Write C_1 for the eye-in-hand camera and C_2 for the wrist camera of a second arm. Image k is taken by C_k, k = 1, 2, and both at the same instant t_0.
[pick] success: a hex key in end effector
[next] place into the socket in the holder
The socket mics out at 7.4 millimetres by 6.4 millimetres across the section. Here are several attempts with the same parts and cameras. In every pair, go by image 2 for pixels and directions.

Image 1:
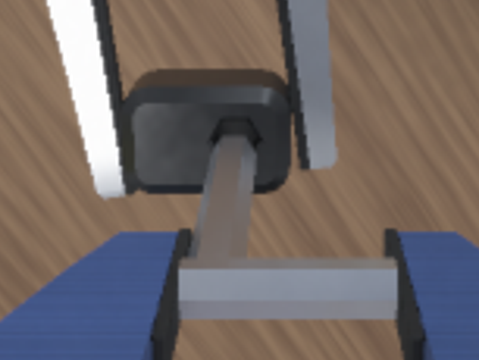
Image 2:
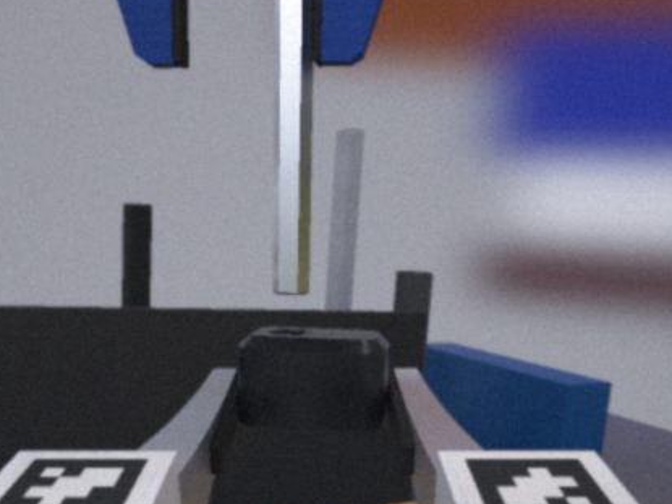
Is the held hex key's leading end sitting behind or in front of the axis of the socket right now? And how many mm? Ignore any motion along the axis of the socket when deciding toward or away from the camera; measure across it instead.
0 mm
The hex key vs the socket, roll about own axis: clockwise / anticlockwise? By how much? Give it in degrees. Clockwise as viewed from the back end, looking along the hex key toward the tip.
0°
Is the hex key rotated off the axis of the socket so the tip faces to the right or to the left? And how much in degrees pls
0°
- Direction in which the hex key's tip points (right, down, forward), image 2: [-0.02, 0.98, 0.18]

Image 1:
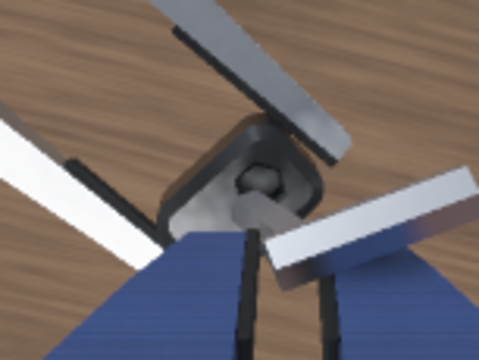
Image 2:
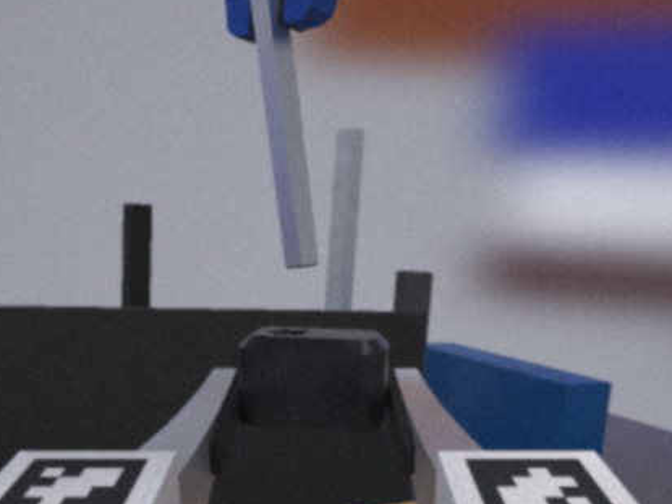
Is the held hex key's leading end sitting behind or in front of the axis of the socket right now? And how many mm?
0 mm
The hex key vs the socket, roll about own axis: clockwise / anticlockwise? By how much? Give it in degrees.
23° clockwise
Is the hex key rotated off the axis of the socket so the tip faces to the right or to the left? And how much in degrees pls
8° right
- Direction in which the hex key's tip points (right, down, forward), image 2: [0.12, 0.97, 0.21]

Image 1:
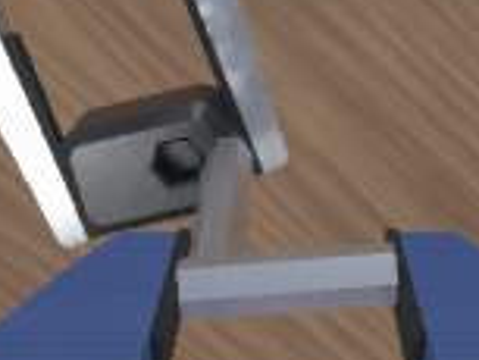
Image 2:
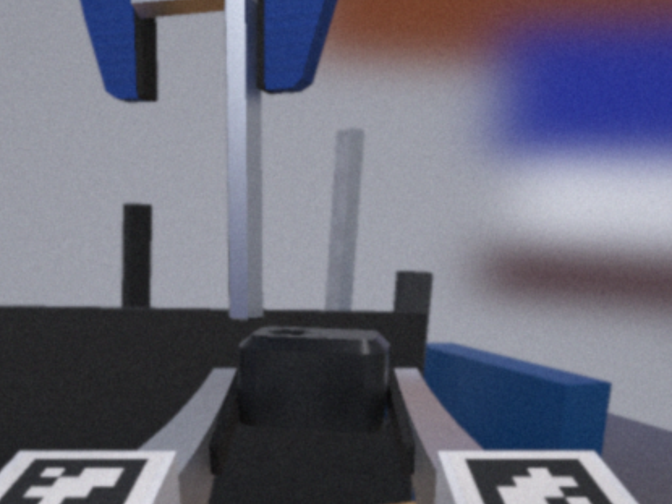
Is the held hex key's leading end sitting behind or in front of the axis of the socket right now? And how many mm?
2 mm behind
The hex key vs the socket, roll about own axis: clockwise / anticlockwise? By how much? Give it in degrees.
9° clockwise
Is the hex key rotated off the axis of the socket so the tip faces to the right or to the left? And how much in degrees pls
1° right
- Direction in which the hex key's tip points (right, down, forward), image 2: [-0.01, 0.98, 0.18]

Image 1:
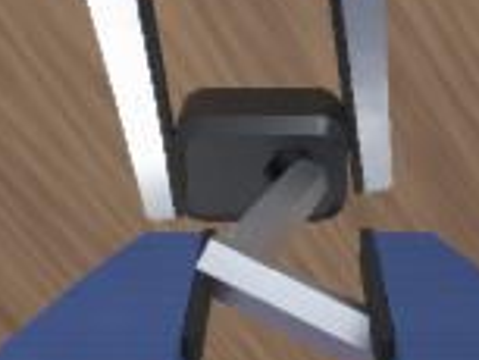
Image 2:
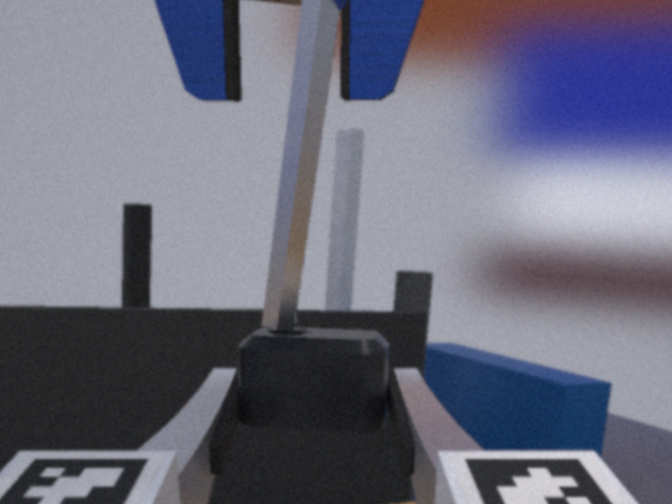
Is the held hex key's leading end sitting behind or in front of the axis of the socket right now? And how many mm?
1 mm behind
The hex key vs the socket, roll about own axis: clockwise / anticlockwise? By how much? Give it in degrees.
24° clockwise
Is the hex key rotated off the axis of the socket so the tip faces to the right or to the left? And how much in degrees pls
7° left
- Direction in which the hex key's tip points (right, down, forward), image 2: [-0.15, 0.91, 0.39]
